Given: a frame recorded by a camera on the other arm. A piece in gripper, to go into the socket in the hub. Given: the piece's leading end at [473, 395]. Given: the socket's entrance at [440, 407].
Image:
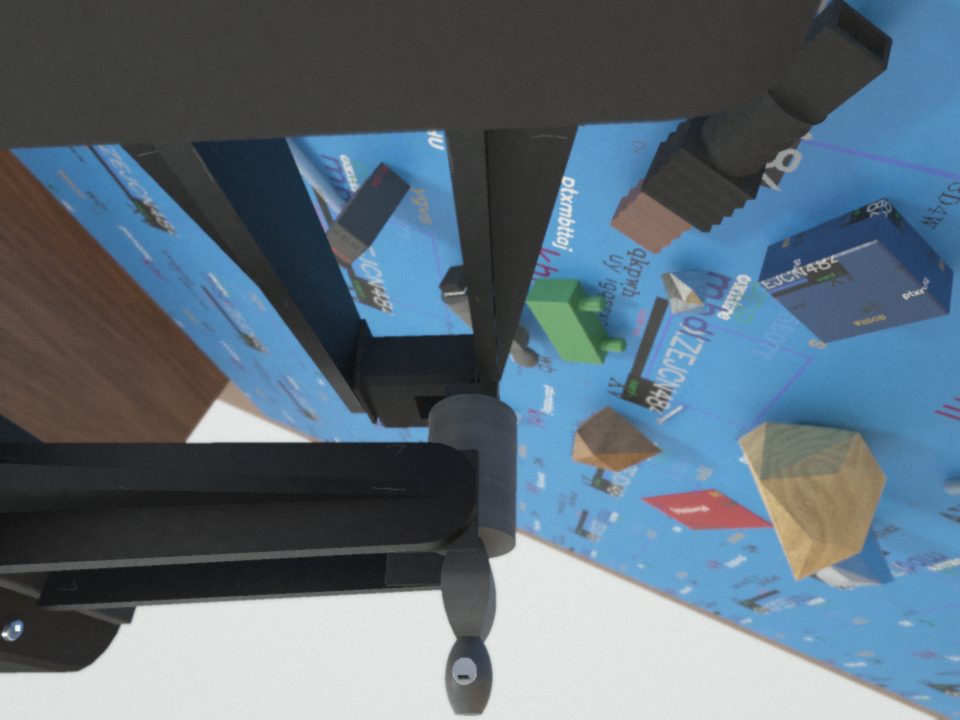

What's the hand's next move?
Turn the piece 2.0° clockwise, as seen from its back end. Move the piece 9 mm left and 16 mm farther from the camera. Then push it straight in.
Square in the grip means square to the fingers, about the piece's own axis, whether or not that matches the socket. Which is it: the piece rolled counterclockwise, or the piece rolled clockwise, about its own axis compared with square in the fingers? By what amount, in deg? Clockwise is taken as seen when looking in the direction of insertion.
0.0°
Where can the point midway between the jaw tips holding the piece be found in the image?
[483, 519]
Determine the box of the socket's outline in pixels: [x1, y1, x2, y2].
[414, 395, 465, 419]
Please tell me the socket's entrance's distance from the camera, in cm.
18.0 cm
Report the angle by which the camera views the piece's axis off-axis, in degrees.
59.2°
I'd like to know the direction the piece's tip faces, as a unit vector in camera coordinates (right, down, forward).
[0.00, -0.82, 0.57]
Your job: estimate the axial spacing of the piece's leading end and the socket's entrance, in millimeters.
5 mm
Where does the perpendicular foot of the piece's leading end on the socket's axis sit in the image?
[440, 421]
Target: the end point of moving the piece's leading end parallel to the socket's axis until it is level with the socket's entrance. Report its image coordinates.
[474, 381]
